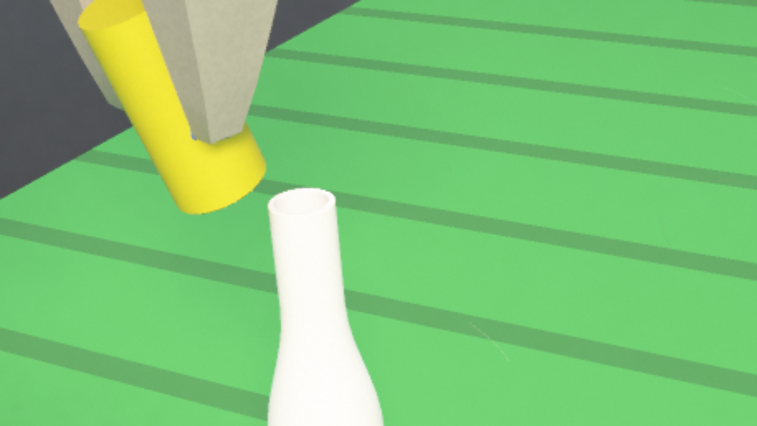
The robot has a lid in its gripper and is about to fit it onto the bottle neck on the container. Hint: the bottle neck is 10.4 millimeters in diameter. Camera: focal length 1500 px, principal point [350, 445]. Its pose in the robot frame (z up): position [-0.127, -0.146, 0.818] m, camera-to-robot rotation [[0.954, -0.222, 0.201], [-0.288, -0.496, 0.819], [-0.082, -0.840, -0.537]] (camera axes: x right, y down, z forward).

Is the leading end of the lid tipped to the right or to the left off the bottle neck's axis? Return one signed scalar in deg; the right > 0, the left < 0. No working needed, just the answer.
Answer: 18
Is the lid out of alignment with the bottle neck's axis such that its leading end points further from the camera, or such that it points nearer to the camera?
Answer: further
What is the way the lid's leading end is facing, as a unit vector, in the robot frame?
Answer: [0.31, 0.03, -0.95]
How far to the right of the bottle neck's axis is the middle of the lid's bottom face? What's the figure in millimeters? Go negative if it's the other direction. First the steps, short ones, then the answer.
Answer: Leading end at [221, 184], bottle neck at [301, 201]
Gap along the axis ≈ 3.6 mm
Pushed straight on, it lands at [224, 206]
Its miss has a component of 76.6 px to the left
Scale that way ≈ 6.55 px/mm
Offset = 76.6 / 6.55 = 11.7 mm
Answer: -11.7
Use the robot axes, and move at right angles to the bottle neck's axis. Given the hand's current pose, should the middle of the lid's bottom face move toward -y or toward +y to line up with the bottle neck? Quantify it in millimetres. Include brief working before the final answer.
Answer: Move to the right ≈ 11.7 mm, along [0.98, -0.19, 0.00]
Move further from the camera ≈ -1.3 mm, along [0.19, 0.98, 0.00]
y: 11.7 × -0.19 + -1.3 × 0.98 = -3.5 mm
Answer: 3.5 mm -y
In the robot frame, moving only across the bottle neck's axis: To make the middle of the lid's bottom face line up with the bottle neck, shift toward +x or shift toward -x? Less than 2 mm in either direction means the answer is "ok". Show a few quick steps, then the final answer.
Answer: Move to the right ≈ 11.7 mm, along [0.98, -0.19, 0.00]
Move further from the camera ≈ -1.3 mm, along [0.19, 0.98, 0.00]
x: 11.7 × 0.98 + -1.3 × 0.19 = 11.2 mm
Answer: +x
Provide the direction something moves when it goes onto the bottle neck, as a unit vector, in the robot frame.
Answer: [0.00, 0.00, -1.00]
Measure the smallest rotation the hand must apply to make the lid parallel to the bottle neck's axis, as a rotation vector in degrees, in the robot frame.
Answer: [-2, 18, 0]
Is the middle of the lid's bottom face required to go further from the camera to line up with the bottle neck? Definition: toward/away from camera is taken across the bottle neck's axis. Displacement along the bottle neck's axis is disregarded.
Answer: no
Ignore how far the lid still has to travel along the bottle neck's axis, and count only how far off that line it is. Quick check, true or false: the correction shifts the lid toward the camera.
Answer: True
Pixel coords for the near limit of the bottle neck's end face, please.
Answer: [303, 215]
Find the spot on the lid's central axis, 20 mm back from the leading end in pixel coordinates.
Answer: [163, 71]
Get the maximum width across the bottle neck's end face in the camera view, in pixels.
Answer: 68
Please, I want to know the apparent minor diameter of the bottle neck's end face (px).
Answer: 27
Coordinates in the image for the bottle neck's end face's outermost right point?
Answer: [334, 197]
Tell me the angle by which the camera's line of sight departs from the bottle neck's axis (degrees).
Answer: 67
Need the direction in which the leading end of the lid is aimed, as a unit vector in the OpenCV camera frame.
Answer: [0.37, 0.71, 0.60]
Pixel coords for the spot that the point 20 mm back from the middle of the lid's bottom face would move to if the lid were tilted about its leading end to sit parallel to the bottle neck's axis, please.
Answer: [204, 55]
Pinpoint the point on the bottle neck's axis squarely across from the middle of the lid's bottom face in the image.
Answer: [298, 179]
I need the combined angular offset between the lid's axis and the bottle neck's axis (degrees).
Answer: 18
